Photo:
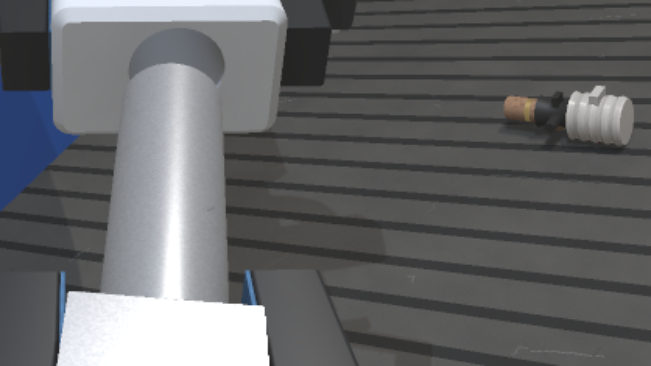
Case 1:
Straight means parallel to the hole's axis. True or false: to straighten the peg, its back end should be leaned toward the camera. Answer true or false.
true
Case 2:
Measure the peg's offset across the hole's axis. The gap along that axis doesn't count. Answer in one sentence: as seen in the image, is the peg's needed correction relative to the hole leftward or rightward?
Its needed correction is rightward.
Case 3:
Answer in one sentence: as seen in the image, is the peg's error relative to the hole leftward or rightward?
Its error is leftward.
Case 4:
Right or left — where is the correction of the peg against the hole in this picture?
Right
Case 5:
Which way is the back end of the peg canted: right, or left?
It's canted left.
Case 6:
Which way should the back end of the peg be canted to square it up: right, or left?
It should be canted right.
